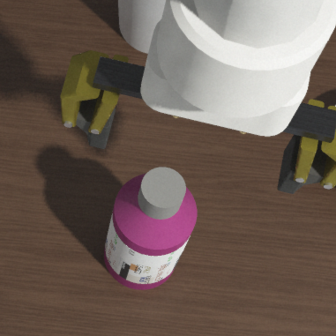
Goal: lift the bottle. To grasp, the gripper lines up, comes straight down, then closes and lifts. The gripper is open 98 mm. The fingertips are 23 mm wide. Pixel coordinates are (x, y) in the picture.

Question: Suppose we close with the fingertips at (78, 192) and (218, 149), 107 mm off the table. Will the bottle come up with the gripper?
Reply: No
